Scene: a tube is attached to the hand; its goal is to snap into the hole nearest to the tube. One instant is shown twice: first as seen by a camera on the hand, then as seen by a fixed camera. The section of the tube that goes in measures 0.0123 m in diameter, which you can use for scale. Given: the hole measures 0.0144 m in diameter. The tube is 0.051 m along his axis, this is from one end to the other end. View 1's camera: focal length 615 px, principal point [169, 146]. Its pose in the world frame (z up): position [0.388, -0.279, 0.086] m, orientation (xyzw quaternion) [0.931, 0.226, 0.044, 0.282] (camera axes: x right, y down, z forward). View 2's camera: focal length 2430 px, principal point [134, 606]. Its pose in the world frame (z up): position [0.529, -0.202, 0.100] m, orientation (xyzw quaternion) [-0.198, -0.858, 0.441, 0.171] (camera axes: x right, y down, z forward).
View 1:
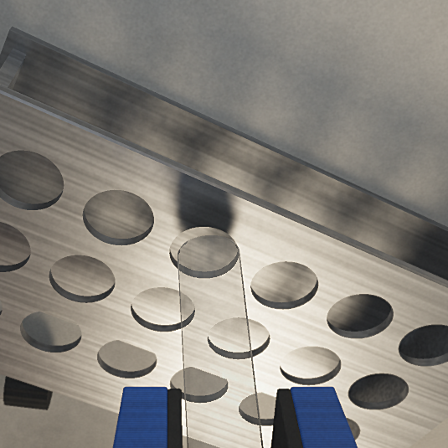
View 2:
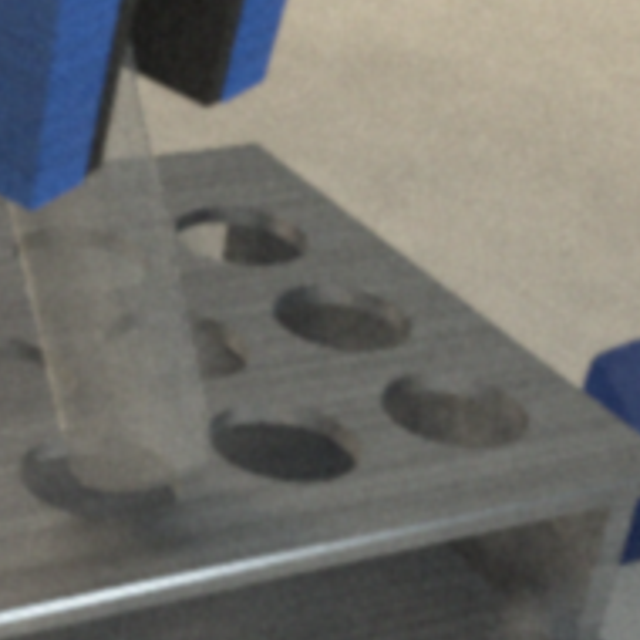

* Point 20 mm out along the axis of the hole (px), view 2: [126, 270]
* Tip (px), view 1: [208, 249]
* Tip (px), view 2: [143, 463]
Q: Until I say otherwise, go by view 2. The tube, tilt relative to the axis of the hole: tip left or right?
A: Right
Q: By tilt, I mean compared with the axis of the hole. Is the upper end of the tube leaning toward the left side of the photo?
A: Yes
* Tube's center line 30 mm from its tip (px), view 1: [221, 408]
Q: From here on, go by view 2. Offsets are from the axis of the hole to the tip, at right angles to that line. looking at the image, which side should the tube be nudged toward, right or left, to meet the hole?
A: left
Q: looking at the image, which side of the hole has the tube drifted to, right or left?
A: right
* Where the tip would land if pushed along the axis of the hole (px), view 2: [138, 498]
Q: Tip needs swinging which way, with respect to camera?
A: Away from the camera.
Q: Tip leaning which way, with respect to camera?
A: Toward the camera.
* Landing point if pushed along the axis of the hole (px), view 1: [208, 237]
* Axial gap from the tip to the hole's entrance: 3.6 mm
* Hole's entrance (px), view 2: [100, 476]
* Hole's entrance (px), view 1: [203, 253]
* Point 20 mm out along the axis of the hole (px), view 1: [204, 330]
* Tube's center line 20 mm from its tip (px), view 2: [94, 244]
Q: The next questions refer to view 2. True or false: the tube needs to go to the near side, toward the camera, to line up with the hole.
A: False
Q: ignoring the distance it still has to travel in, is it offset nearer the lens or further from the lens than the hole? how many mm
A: nearer the lens, 2.9 mm
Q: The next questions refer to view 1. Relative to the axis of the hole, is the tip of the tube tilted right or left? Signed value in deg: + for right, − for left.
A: -4
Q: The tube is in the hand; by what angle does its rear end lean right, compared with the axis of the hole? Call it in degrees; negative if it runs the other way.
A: 4
